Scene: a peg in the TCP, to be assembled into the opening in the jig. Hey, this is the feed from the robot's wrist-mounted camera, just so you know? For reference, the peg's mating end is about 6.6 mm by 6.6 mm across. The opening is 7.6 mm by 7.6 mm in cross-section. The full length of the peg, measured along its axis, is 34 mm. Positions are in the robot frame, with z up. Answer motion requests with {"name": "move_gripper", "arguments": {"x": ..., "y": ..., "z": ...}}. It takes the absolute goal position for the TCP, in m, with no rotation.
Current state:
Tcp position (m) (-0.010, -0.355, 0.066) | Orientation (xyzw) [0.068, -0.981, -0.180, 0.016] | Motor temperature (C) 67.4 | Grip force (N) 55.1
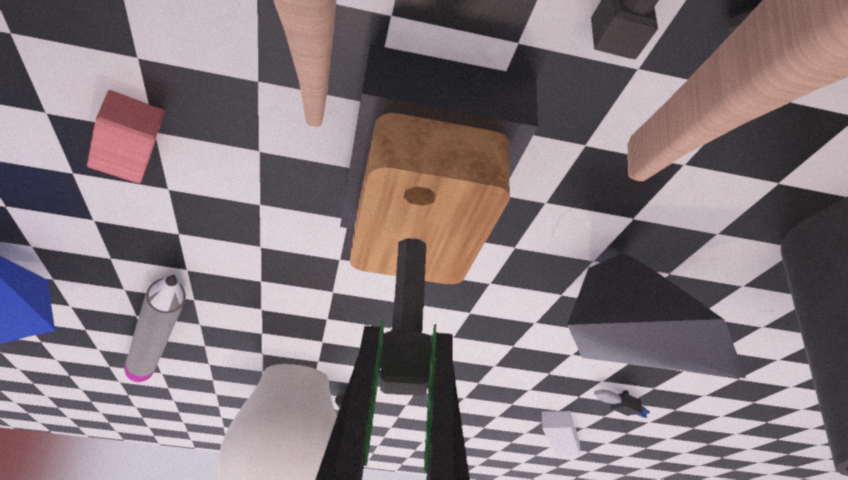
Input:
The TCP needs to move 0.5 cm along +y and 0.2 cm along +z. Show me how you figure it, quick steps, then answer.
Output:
Now at (-0.010, -0.355, 0.066)
Move by (0.000, 0.005, 0.002)
x: -0.010 + 0.000 = -0.010
y: -0.355 + 0.005 = -0.350
z: 0.066 + 0.002 = 0.068
Answer: {"name": "move_gripper", "arguments": {"x": -0.010, "y": -0.350, "z": 0.068}}
